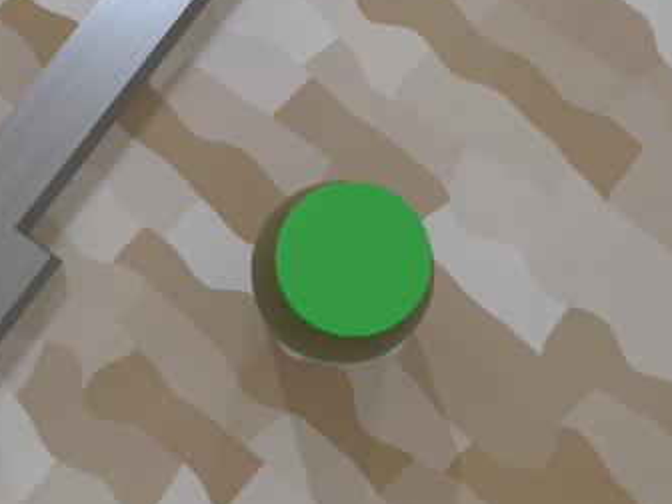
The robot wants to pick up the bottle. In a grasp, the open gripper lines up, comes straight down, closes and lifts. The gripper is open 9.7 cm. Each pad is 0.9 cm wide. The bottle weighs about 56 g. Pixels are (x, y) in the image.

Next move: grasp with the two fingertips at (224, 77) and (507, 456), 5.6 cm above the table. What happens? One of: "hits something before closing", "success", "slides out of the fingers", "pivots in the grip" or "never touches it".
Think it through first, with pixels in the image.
Way in: clear.
The fingers overlap it by 2.2 cm from their tips.
Width at the pads: 3.5 cm
Once gripped, the pads press on it about 25° from head-on.
Weight: about 56 g
Center of mass: (336, 278), 0.4 cm horizontally from the middle of where it's gripped
The pads can hold that.
Answer: success
